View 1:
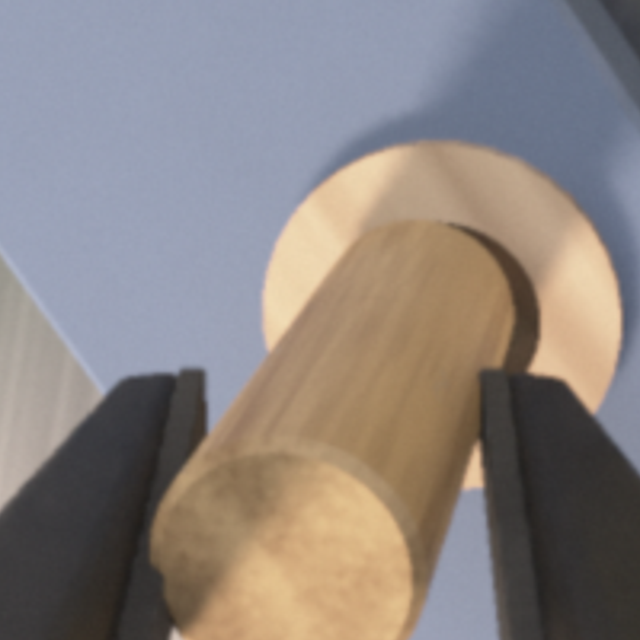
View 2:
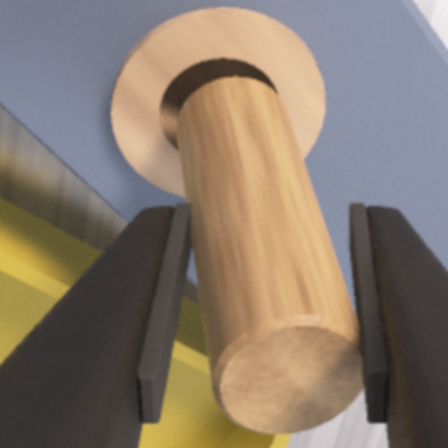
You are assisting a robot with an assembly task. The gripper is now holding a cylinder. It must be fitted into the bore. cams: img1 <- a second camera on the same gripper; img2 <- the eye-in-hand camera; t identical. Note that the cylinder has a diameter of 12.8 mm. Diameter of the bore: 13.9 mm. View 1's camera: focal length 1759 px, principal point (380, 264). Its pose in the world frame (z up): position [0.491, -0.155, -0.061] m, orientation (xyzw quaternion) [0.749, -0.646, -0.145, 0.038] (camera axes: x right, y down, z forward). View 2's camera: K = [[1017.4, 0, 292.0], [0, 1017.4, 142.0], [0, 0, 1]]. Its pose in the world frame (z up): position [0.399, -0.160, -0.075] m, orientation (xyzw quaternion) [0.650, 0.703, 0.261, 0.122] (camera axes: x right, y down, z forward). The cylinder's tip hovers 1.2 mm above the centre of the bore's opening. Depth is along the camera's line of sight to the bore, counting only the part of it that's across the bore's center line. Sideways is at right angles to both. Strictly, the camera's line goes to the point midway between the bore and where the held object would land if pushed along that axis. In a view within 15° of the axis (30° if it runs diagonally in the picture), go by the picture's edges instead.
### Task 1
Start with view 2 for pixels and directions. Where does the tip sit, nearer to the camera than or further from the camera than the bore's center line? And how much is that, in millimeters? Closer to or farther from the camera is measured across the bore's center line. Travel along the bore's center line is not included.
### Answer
Further, 1.3 mm
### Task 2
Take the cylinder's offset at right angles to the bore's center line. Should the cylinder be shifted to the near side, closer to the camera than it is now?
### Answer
Yes
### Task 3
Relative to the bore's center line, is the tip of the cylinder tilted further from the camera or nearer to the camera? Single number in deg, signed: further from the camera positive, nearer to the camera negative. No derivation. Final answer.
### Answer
1
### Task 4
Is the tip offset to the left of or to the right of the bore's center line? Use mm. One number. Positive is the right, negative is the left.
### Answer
1.0
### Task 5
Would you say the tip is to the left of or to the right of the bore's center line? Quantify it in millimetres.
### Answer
Right, 1.0 mm
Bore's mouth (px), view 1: (439, 321)
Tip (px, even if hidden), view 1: (419, 309)
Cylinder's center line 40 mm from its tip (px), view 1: (289, 562)
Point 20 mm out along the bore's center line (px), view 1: (390, 418)
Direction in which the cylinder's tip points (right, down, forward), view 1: [0.17, -0.26, 0.95]
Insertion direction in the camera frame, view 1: [0.17, -0.25, 0.95]
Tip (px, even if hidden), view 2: (232, 124)
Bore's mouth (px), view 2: (220, 112)
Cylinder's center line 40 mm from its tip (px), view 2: (290, 371)
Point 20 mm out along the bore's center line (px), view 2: (242, 214)
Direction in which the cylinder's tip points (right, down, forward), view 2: [-0.17, -0.51, 0.84]
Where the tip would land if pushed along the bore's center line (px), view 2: (231, 119)
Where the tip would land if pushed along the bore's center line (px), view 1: (421, 304)
